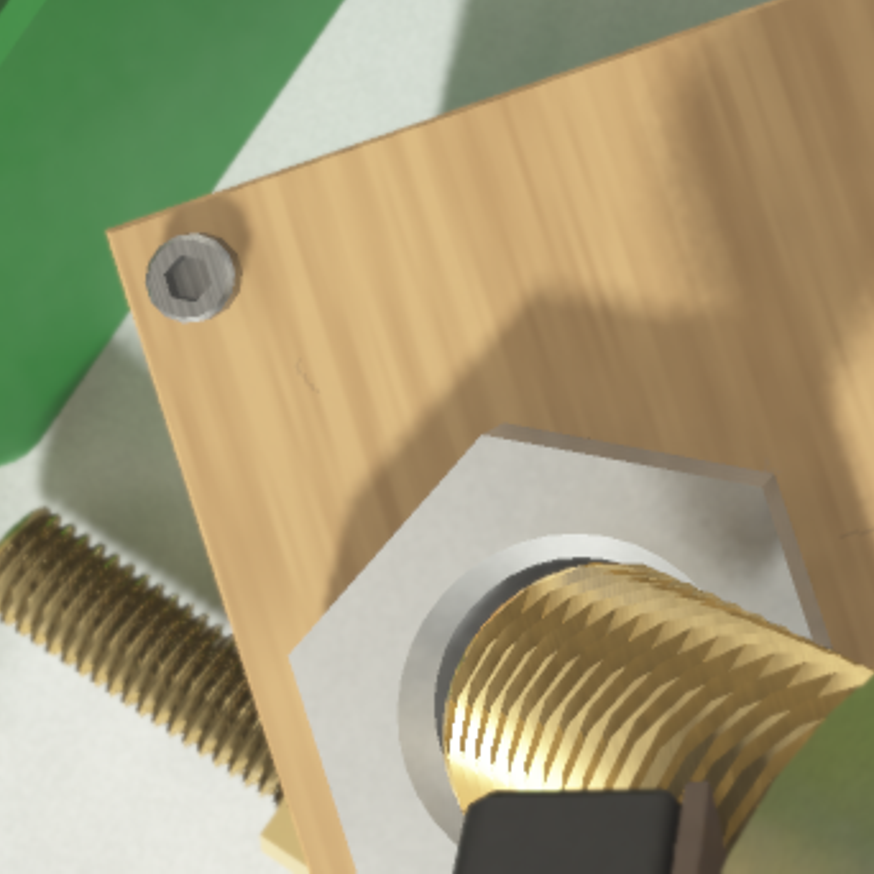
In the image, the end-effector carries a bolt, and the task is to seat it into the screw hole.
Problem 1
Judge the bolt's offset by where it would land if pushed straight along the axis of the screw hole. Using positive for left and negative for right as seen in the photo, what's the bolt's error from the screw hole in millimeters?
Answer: -3.5 mm

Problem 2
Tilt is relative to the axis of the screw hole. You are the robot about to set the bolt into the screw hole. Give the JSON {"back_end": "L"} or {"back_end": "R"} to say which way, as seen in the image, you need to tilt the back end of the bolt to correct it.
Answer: {"back_end": "L"}

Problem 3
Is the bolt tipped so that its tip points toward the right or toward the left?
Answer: Its tip points toward the left.

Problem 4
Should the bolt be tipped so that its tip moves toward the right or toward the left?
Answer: Its tip should move toward the right.

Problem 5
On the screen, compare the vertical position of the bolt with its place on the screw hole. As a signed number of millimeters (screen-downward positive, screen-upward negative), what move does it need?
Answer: +2.6 mm

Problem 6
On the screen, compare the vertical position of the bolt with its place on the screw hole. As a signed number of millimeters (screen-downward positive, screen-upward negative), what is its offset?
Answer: -2.6 mm

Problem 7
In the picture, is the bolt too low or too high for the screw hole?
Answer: It's too high in the picture.
